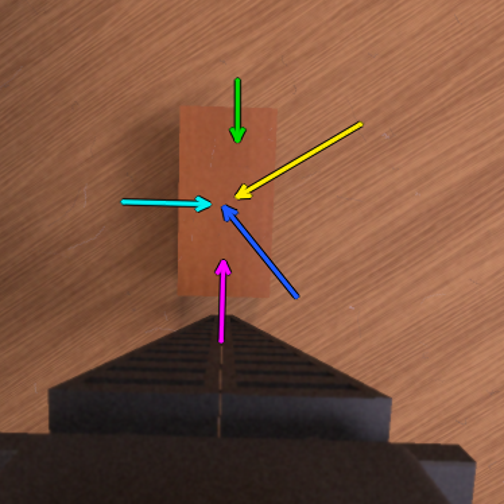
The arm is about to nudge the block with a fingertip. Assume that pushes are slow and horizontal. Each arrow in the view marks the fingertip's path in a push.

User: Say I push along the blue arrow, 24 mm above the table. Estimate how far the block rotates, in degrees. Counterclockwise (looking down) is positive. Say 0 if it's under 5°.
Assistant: -16
